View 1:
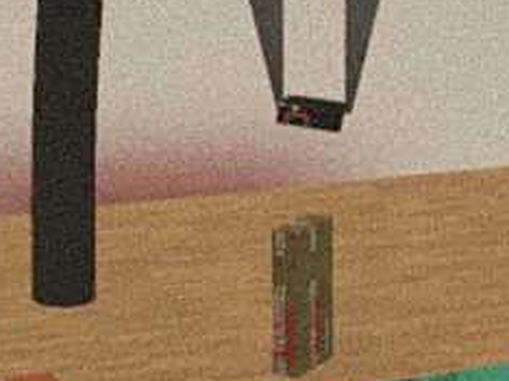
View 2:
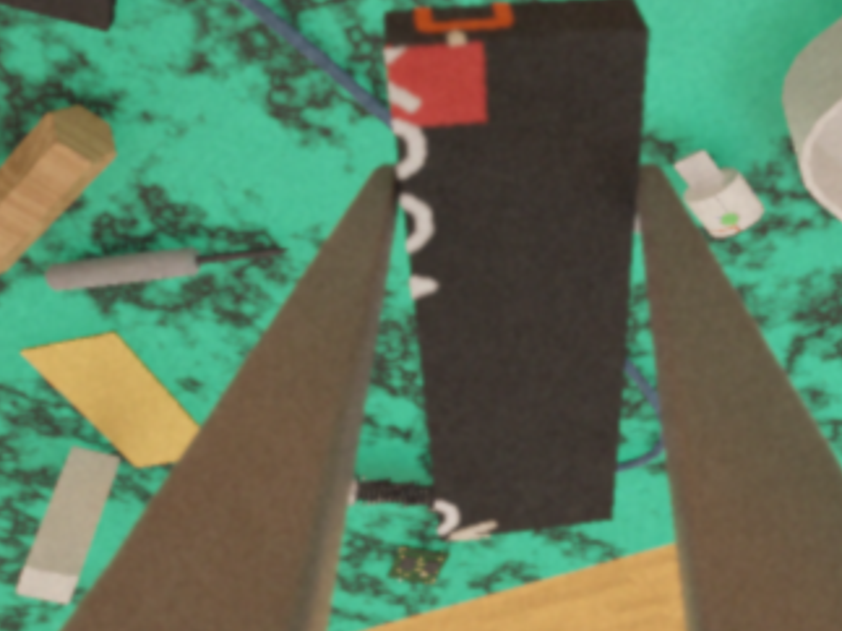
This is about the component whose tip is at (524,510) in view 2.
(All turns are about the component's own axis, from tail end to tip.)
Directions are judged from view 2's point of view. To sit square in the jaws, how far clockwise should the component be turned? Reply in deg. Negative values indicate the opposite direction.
8.3
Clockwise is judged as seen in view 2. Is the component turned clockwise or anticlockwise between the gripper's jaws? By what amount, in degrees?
8.3° anticlockwise
